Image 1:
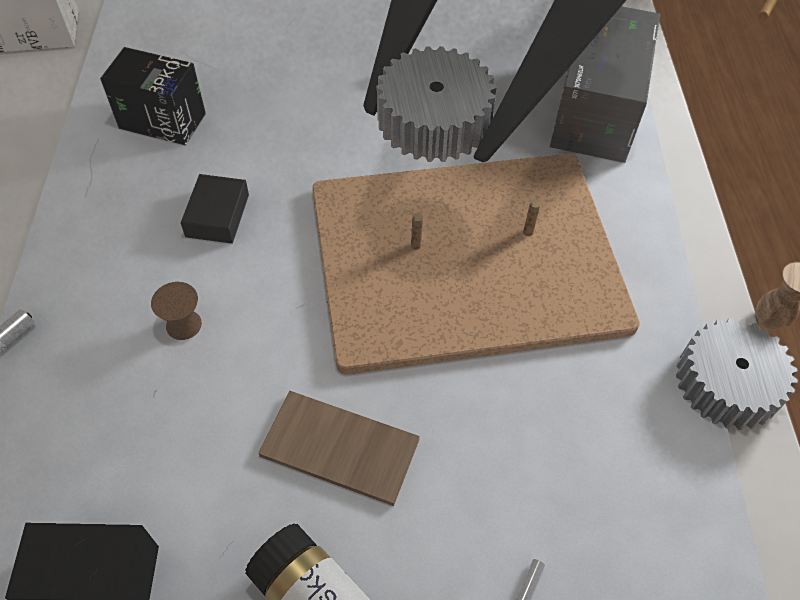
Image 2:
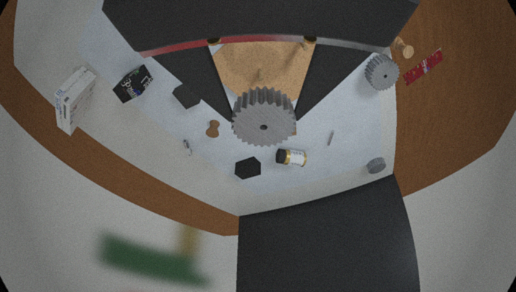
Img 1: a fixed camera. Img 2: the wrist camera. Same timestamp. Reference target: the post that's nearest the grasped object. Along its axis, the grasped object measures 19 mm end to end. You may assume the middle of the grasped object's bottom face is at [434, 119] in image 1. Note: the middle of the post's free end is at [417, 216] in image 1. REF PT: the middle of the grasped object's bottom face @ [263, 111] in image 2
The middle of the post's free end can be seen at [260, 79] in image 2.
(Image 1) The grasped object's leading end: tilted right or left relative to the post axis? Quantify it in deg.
0.6° right

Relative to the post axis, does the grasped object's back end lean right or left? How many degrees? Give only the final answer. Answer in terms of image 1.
0.6° left

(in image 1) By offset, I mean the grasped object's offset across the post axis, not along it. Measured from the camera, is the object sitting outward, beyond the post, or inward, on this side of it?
Outward

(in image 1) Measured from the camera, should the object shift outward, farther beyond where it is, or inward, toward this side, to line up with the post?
Inward
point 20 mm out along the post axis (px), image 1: [419, 191]
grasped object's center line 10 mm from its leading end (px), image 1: [435, 102]
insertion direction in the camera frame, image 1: [-0.02, 0.55, 0.84]
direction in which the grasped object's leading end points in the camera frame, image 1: [-0.01, 0.53, 0.85]
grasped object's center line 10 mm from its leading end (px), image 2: [263, 119]
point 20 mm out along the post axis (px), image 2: [260, 88]
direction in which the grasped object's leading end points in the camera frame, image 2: [0.01, -0.79, 0.61]
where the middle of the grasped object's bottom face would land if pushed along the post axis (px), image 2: [262, 74]
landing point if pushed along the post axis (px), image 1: [427, 211]

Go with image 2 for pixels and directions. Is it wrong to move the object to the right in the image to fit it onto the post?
Yes

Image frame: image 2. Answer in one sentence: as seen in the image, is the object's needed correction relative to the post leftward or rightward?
Its needed correction is leftward.
